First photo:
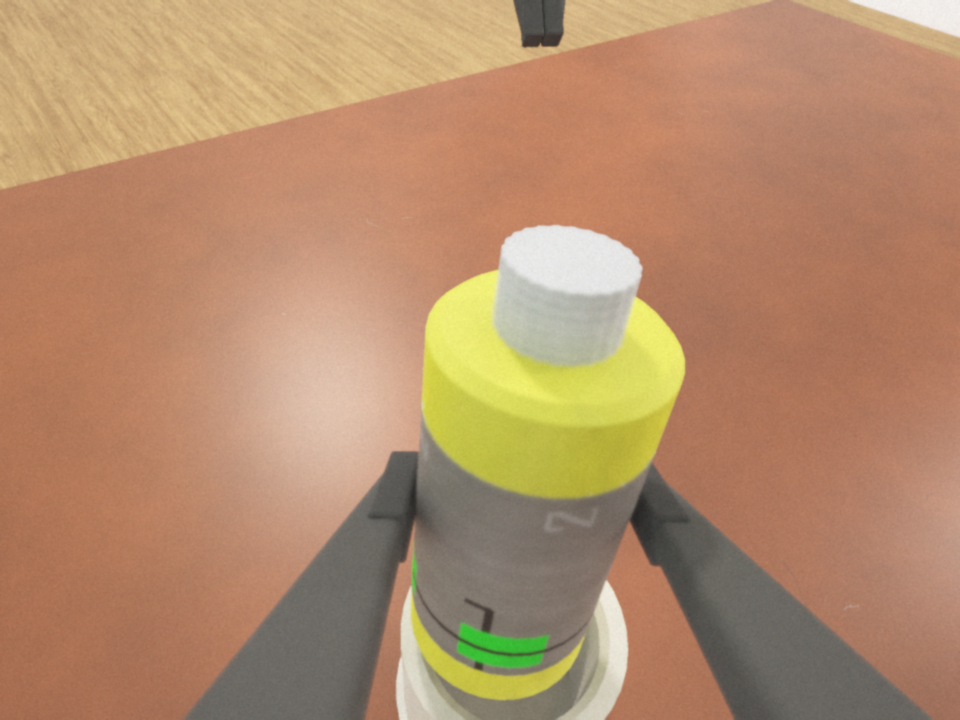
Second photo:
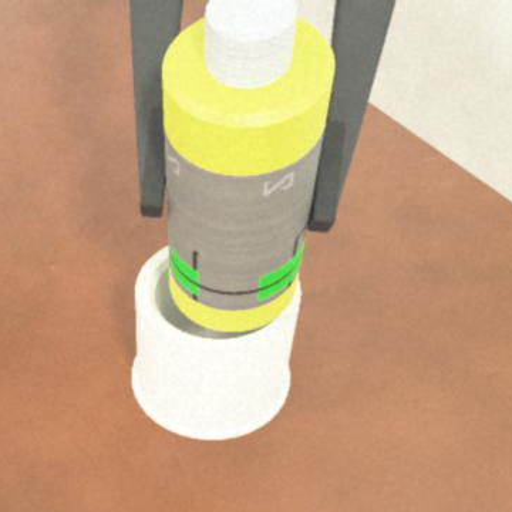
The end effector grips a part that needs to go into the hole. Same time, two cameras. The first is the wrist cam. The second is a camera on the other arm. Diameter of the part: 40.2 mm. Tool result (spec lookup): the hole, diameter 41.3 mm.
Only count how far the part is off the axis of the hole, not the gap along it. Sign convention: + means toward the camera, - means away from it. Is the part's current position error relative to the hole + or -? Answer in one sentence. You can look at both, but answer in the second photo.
The error is +.
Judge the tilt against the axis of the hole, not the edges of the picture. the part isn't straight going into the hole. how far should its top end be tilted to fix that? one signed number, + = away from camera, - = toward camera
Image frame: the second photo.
+9°
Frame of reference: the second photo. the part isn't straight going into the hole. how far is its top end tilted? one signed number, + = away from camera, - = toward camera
-9°
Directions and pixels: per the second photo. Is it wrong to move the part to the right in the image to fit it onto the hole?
Yes
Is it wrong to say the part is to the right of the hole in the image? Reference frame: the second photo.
No
